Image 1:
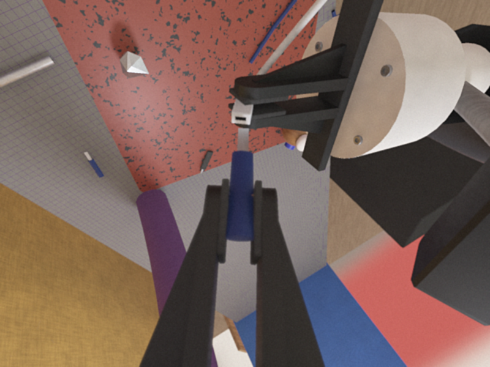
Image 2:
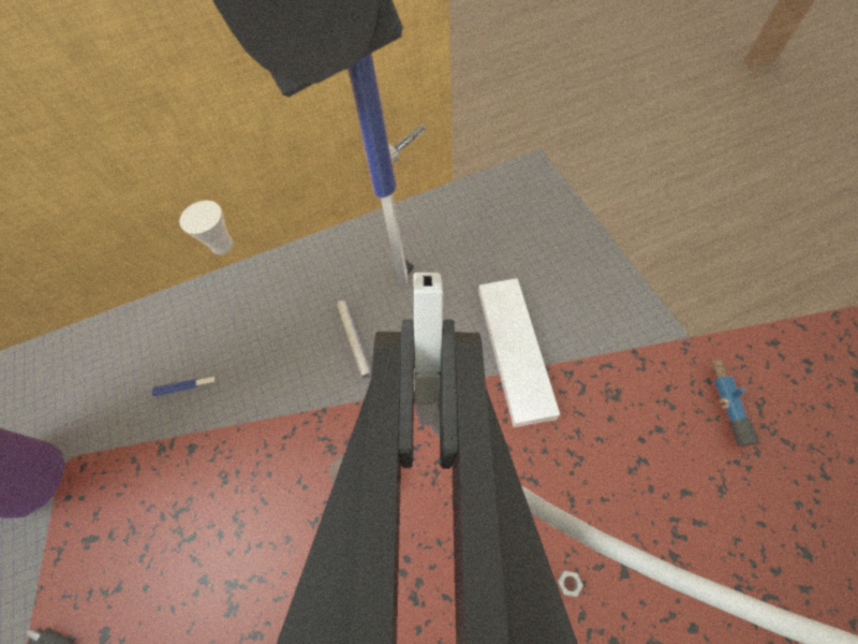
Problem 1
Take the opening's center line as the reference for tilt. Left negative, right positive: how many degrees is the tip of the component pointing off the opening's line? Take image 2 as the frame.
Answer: 8.5°

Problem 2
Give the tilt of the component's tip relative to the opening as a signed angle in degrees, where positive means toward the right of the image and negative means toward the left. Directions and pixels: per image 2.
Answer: +8.5°

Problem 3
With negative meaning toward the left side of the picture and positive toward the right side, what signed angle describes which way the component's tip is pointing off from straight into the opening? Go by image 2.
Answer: +8.5°

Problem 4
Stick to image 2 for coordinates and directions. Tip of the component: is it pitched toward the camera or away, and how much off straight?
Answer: Away, 5.1°

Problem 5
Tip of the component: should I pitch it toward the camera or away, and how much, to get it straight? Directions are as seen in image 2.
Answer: Toward, 5.1°

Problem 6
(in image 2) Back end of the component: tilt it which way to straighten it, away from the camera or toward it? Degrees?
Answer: Away from the camera, 5.1°

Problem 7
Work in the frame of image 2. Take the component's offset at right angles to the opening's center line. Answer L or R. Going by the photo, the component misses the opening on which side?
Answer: L

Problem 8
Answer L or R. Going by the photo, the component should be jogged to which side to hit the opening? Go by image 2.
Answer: R

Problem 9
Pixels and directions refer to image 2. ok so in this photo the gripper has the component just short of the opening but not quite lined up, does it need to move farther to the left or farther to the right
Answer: farther to the right

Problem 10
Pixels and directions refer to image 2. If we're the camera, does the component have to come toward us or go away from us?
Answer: away from us

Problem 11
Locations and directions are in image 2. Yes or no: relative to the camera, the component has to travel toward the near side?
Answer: No

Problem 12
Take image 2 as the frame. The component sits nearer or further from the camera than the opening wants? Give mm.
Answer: Nearer, 1.5 mm.
